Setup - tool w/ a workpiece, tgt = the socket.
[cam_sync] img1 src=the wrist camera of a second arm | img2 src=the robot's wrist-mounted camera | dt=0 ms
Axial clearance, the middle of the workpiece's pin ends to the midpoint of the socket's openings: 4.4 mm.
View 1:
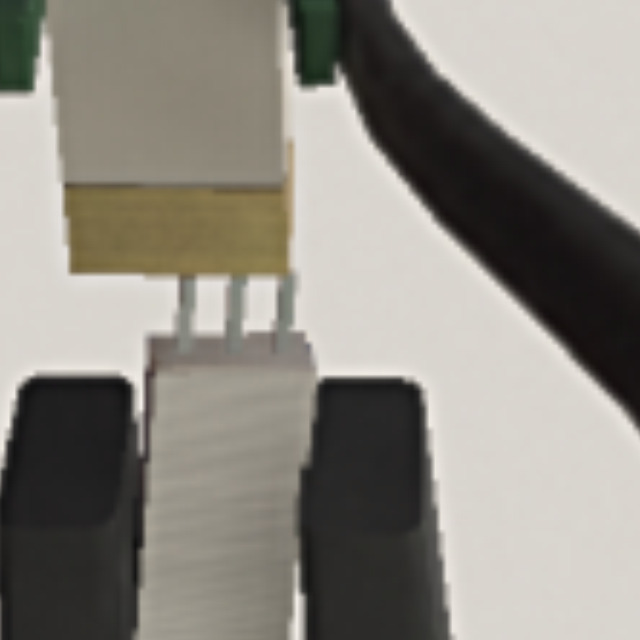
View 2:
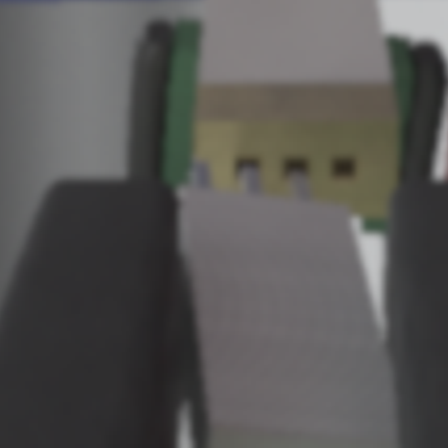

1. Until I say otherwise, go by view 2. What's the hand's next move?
Tilt the workpiece's tail end 6 degrees to the left and 7 degrees toward the viewer, pivoting on its leading end. Twist it 12 degrees anticlockwise, as seen from its tail end. Shift the workpiece 3.4 mm to the right and 1.7 mm away from the viewer. Then push it straight in.

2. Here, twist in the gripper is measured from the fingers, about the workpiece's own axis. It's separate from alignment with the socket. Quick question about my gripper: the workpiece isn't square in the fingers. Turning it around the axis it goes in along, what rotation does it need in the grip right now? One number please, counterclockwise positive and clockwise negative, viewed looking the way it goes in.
12°

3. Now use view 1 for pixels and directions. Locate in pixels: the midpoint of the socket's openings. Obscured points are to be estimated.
(184, 239)

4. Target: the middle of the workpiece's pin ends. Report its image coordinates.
(238, 273)

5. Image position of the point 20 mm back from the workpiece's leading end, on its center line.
(219, 502)

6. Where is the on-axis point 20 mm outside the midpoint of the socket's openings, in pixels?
(198, 454)

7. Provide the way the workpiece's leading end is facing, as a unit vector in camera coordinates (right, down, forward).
[0.06, -0.91, -0.42]

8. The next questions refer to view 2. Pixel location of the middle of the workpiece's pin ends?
(248, 173)

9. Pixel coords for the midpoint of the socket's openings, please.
(296, 169)

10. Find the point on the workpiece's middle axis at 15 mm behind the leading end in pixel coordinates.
(271, 293)

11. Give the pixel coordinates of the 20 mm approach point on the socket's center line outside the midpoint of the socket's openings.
(301, 298)

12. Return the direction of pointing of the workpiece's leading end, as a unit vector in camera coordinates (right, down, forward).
[-0.11, -0.45, 0.89]

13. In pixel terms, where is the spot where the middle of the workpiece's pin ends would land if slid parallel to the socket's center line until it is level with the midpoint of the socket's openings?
(249, 148)

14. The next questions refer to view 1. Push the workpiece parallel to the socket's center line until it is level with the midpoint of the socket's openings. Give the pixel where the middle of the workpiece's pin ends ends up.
(236, 224)

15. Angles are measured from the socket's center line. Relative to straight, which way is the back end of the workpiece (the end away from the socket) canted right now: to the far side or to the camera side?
Camera side

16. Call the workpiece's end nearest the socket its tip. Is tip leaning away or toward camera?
away
